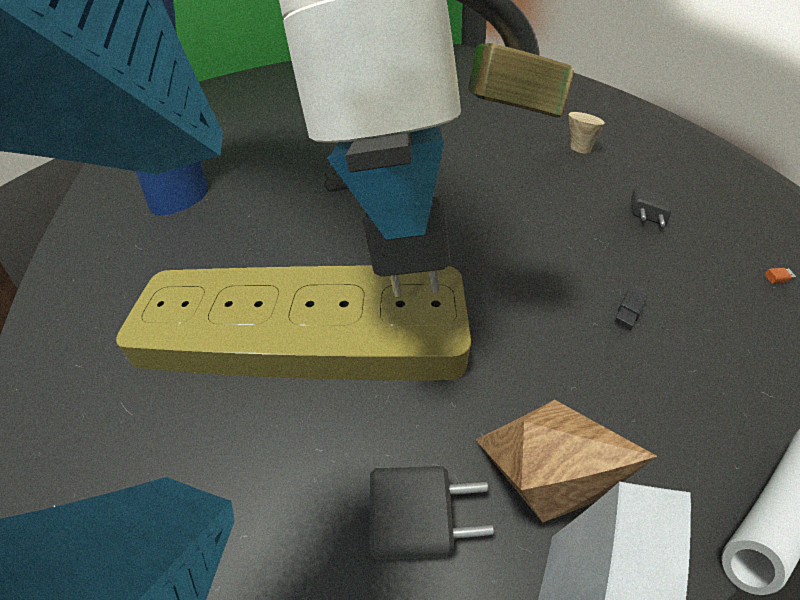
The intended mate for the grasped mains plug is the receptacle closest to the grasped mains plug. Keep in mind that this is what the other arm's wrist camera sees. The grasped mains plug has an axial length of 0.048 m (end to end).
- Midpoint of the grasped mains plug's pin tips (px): [416, 293]
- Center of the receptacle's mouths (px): [418, 303]
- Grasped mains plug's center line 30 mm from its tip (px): [408, 241]
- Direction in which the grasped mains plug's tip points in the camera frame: [0.15, 0.80, 0.58]
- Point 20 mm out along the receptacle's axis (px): [418, 275]
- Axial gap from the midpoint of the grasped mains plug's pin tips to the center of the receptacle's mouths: 11 mm
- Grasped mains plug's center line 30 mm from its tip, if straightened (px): [417, 245]
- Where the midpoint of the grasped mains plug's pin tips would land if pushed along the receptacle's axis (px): [416, 309]
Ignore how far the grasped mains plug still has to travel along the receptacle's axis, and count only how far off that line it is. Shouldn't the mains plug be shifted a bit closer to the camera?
No
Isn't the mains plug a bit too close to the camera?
Yes
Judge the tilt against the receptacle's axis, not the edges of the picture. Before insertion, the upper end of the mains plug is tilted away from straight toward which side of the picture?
Left
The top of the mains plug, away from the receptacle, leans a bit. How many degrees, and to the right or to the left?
8° to the left
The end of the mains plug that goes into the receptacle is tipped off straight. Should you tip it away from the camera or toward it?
away
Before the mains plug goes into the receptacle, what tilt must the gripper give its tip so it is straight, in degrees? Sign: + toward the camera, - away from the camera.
-8°
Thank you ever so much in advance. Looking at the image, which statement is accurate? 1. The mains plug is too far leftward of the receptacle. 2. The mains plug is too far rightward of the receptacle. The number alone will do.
1
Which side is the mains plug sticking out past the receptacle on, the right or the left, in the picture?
left
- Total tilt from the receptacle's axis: 11 degrees
